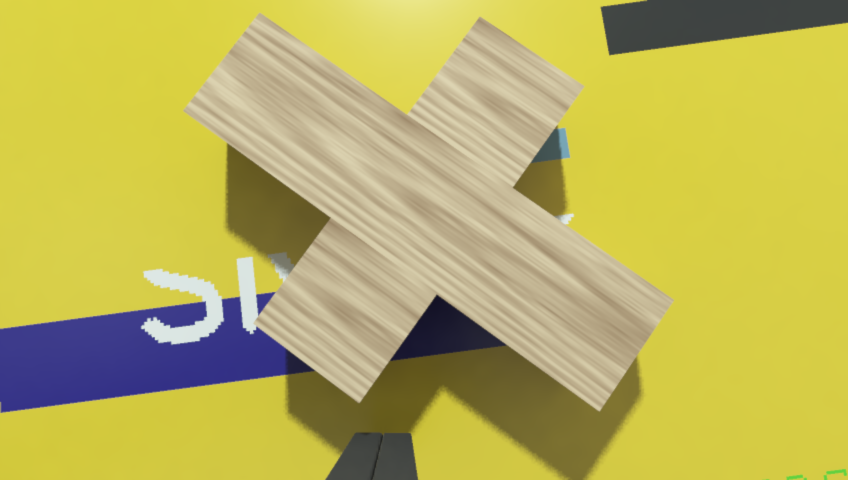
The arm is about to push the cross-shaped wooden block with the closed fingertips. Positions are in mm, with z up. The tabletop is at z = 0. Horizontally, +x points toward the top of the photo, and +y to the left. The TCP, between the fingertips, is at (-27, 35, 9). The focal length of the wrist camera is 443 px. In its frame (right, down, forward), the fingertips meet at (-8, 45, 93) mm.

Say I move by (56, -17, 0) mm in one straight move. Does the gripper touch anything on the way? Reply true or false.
true

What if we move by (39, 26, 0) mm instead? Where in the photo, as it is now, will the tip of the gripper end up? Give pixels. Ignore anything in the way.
(267, 268)
